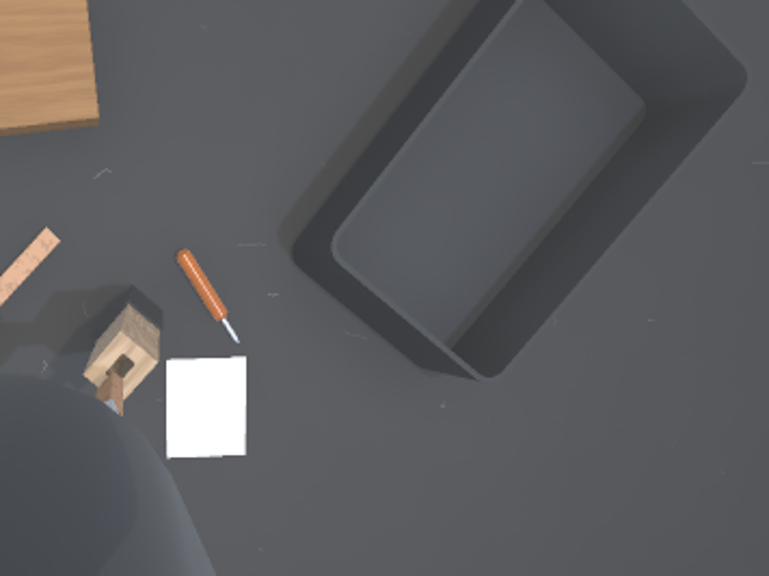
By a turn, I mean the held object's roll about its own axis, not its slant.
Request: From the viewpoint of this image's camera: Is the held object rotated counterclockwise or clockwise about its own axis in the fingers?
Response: counterclockwise
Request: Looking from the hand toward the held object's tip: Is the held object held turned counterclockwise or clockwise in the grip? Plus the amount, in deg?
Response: counterclockwise, 25 degrees
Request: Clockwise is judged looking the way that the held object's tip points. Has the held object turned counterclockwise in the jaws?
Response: yes
